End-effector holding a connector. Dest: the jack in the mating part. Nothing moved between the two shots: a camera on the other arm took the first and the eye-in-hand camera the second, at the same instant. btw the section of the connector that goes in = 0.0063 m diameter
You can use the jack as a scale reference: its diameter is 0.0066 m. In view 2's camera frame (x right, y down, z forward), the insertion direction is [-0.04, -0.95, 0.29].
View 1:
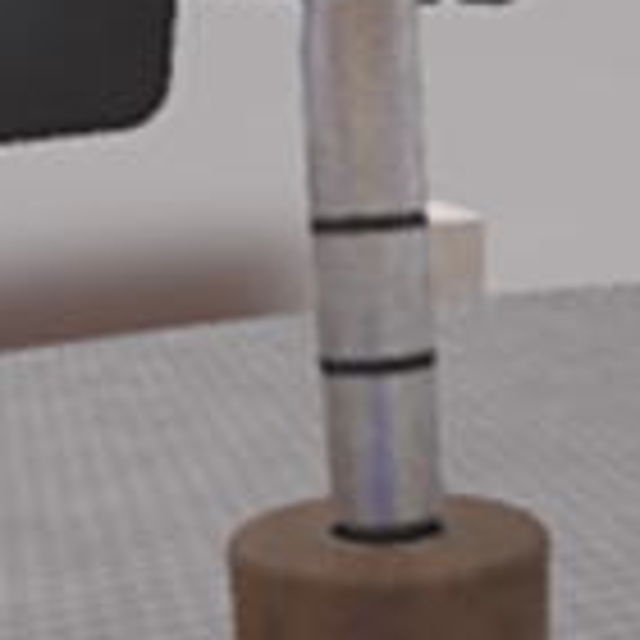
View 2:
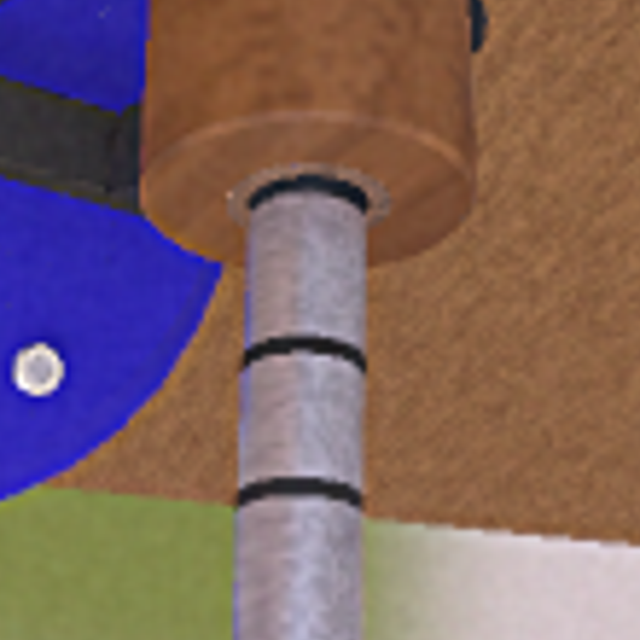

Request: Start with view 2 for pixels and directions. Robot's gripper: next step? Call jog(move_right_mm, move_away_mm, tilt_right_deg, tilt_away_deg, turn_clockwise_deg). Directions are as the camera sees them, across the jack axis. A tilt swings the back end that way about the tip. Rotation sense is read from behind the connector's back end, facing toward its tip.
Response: jog(0.0, 0.0, 2, 1, 0)
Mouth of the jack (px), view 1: (388, 529)
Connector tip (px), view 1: (388, 525)
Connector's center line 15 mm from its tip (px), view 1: (370, 258)
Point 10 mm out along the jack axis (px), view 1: (382, 353)
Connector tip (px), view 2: (309, 207)
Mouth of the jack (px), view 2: (308, 204)
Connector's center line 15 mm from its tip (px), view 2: (301, 470)
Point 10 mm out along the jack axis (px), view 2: (309, 375)
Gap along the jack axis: 0.2 mm
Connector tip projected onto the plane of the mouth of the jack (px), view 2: (309, 204)
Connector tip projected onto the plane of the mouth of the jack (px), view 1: (388, 529)
